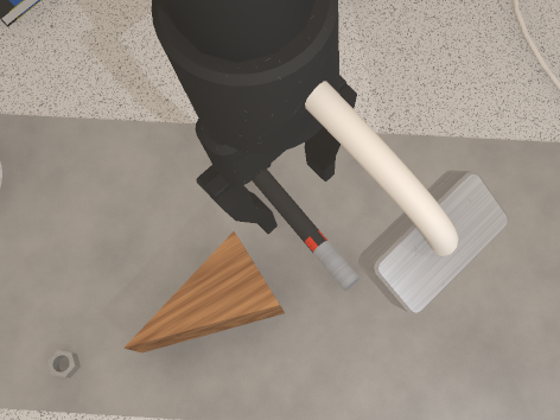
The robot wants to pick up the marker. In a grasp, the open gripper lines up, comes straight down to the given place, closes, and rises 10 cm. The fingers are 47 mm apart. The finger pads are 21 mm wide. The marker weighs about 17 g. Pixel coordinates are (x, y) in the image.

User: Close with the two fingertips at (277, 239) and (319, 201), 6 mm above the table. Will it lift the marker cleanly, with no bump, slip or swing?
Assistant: Yes.
